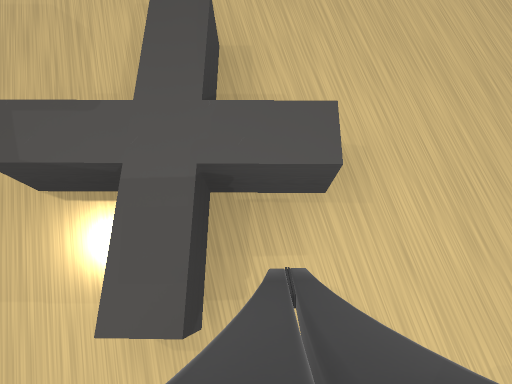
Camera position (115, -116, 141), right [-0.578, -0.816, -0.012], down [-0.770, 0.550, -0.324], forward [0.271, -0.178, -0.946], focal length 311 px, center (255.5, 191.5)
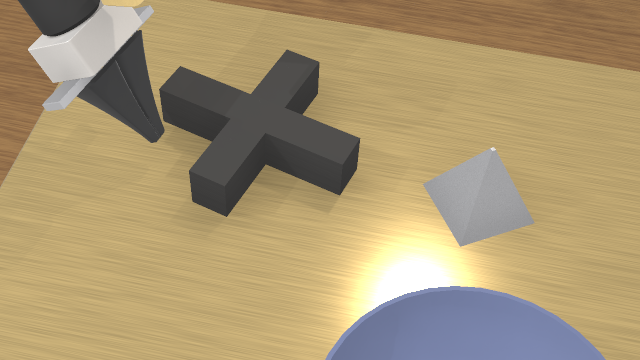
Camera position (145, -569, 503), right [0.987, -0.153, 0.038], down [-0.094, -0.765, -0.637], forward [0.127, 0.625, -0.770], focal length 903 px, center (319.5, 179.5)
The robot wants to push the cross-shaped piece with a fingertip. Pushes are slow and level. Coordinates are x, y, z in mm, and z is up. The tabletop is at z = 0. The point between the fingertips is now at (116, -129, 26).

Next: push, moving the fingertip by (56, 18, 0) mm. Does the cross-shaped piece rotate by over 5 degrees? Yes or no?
Yes
